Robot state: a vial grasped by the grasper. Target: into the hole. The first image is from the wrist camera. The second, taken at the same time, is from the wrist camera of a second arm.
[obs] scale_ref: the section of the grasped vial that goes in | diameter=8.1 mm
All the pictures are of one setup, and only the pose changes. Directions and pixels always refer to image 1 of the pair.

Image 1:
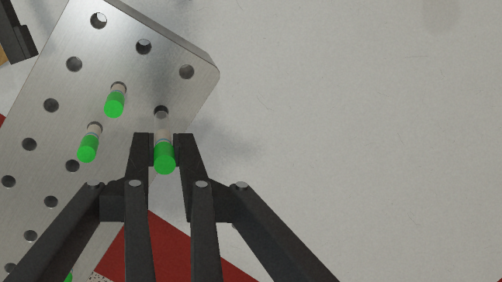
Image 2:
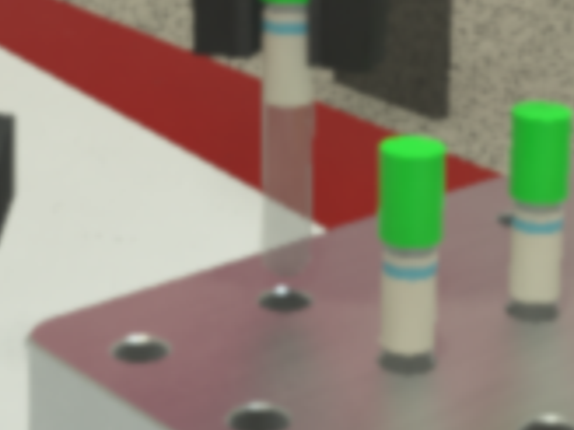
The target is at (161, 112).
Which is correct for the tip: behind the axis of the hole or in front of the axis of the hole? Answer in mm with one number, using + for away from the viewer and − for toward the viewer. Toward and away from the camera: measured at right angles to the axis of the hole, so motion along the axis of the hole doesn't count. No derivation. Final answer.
0.0
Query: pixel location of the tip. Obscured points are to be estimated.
(161, 115)

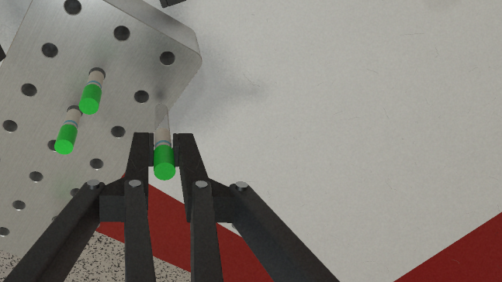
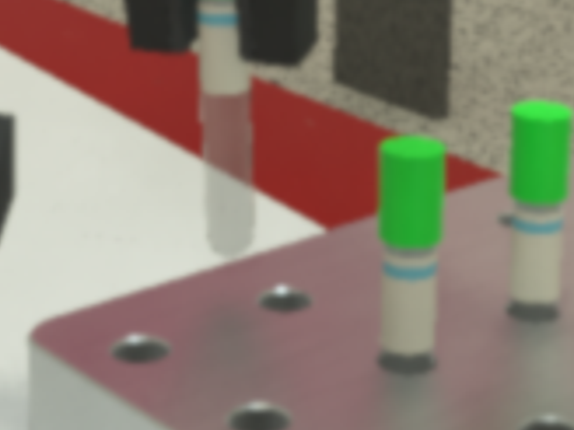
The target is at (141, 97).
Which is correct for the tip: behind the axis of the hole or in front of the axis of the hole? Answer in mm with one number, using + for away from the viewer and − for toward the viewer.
3.8
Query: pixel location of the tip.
(160, 107)

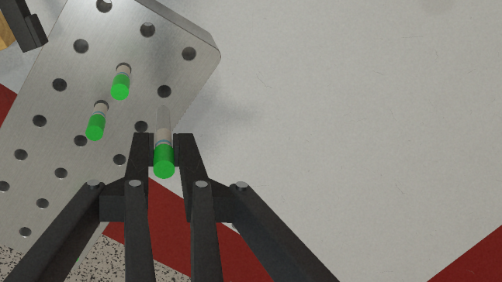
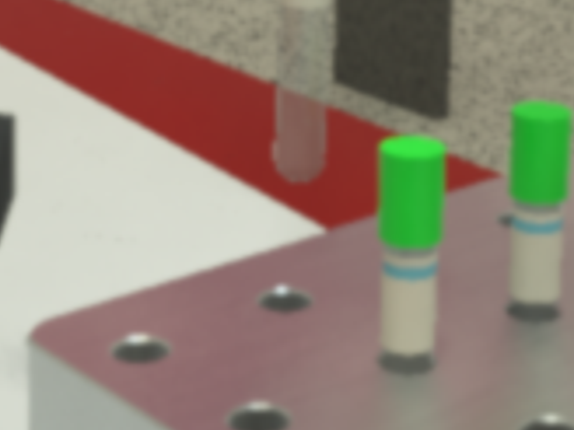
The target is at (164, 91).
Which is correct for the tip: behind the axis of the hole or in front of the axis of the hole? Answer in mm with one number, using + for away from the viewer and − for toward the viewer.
2.4
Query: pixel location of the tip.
(163, 109)

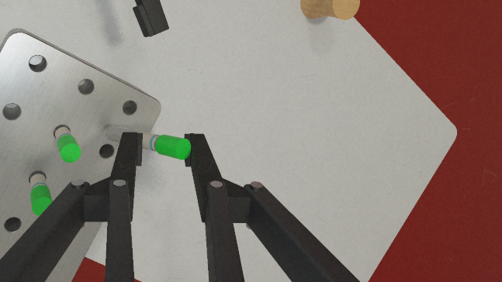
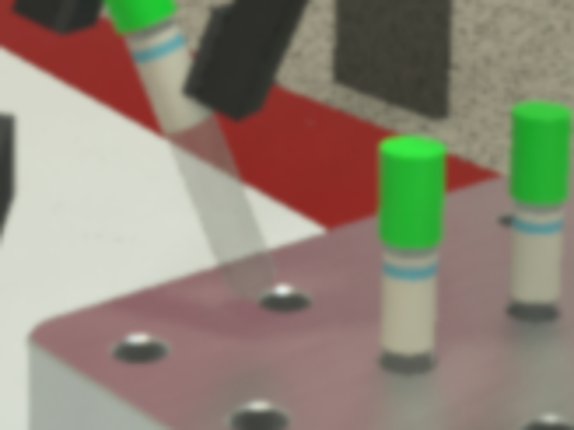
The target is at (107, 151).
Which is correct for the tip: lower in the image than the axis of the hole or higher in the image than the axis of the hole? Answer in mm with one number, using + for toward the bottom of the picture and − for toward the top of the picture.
-13.9
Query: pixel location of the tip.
(108, 132)

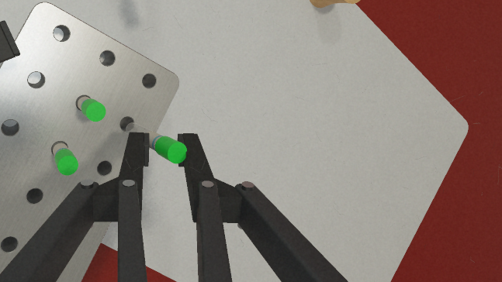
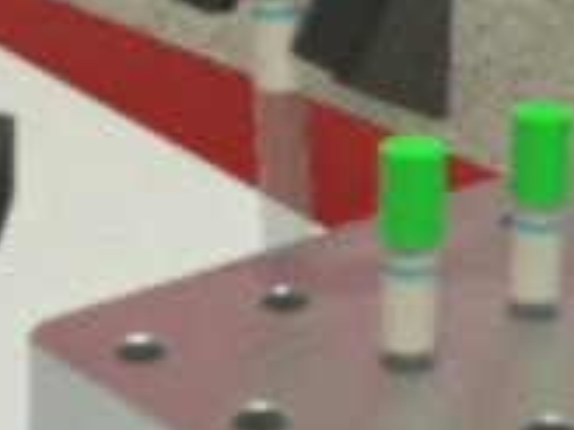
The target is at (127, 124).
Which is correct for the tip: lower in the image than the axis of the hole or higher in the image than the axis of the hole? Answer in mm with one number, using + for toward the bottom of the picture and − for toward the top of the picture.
1.4
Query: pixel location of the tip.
(130, 128)
